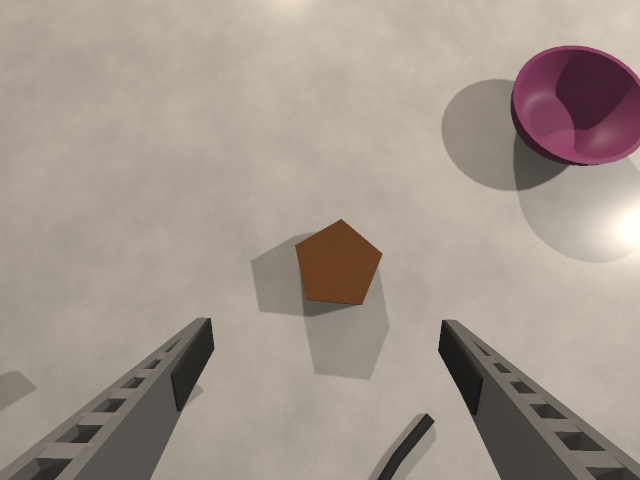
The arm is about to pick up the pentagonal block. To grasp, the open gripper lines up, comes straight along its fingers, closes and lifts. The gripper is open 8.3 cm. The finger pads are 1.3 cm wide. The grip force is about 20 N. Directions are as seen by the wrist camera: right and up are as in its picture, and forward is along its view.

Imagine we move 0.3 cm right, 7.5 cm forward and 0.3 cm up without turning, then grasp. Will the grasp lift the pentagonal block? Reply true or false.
true
